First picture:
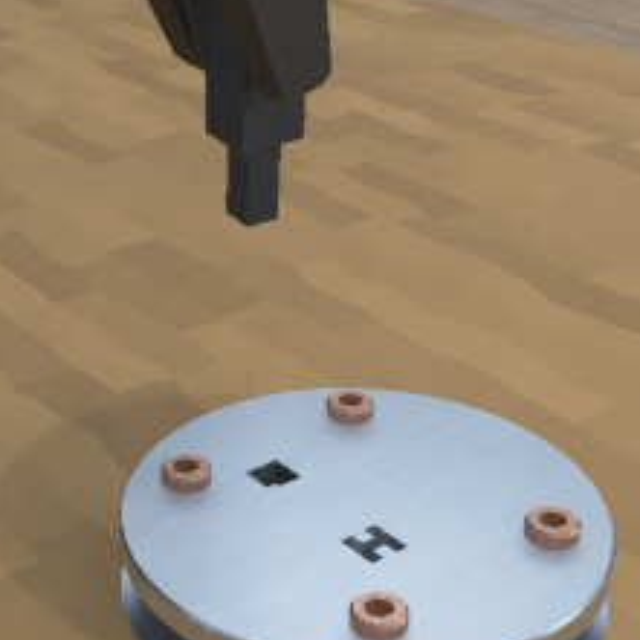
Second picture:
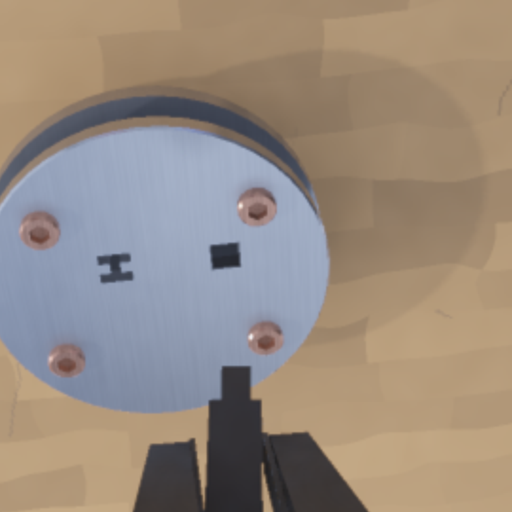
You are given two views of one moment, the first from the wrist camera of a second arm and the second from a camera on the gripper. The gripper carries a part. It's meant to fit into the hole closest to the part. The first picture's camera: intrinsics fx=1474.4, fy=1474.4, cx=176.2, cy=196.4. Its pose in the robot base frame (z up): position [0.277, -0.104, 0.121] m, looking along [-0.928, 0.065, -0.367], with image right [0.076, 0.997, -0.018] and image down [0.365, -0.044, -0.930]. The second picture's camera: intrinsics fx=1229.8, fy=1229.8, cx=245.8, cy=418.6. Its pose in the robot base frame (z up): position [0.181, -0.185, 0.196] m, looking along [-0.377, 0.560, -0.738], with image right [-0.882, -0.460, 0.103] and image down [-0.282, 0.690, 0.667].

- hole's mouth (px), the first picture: (273, 474)
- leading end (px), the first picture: (251, 216)
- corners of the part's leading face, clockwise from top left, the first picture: (226, 213), (256, 204), (277, 219), (247, 228)
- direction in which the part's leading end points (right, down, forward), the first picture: [0.00, 0.88, 0.47]
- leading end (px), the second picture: (236, 376)
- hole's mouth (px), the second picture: (225, 256)
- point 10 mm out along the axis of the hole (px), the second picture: (230, 289)
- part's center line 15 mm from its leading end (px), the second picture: (235, 441)
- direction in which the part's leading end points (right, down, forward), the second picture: [0.00, -0.64, 0.77]
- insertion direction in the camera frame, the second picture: [-0.10, -0.67, 0.74]
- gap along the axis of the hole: 39.0 mm
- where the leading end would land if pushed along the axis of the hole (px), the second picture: (215, 234)
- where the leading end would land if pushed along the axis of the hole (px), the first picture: (251, 491)
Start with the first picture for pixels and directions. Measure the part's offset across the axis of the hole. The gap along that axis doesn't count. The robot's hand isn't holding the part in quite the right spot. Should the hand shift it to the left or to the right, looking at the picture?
It should shift it to the right.
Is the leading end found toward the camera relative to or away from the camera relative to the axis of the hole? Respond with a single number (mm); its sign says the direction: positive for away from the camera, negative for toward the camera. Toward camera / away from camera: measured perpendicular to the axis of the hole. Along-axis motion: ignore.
-4.2
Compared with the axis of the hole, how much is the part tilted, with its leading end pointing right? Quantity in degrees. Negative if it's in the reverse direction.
-1.6
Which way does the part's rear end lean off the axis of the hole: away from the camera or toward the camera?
toward
